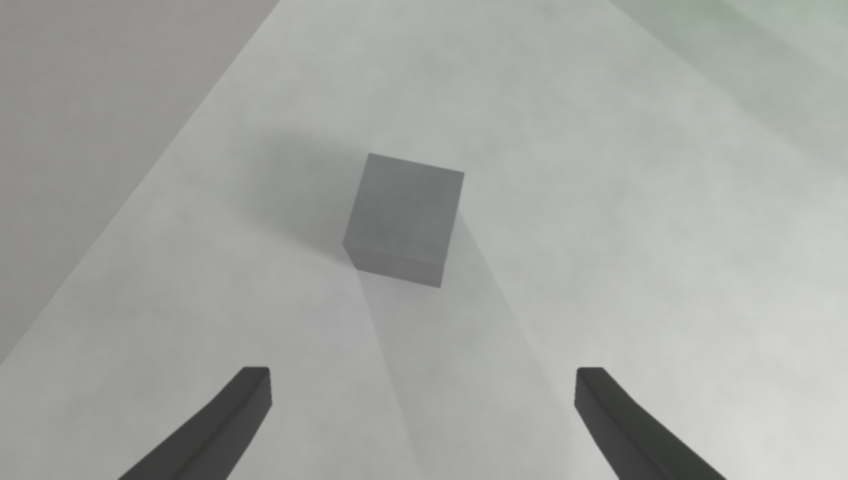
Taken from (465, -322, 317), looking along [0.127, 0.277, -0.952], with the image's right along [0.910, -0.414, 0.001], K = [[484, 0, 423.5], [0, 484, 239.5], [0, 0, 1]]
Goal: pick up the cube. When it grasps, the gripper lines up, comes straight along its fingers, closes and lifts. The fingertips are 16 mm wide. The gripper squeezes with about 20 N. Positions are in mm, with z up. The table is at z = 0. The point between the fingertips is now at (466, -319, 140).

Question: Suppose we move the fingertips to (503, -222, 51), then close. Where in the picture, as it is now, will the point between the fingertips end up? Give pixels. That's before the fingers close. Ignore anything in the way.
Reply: (411, 205)

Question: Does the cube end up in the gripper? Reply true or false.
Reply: true
